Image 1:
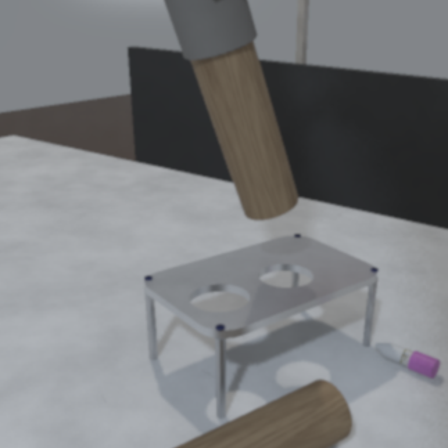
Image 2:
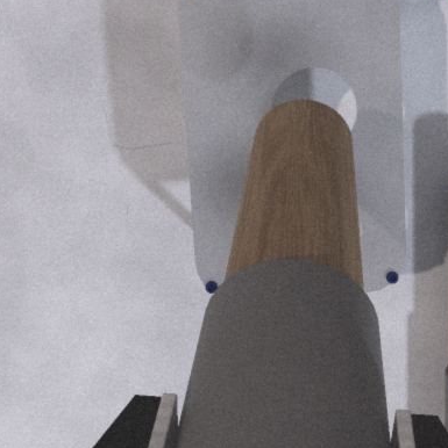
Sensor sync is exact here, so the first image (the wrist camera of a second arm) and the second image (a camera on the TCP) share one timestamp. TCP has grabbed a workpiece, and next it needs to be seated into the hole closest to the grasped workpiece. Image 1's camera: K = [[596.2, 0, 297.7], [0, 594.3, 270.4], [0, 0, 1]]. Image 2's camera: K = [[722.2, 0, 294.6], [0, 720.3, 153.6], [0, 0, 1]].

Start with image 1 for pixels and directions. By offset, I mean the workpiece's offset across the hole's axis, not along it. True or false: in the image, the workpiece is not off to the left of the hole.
False
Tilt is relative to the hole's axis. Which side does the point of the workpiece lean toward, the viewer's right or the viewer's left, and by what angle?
The viewer's right, 17°
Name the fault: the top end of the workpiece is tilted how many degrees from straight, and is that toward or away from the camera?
9 degrees toward the camera
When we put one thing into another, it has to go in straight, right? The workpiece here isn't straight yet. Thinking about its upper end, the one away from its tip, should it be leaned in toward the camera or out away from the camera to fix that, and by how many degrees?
Out away from the camera, 9 degrees.
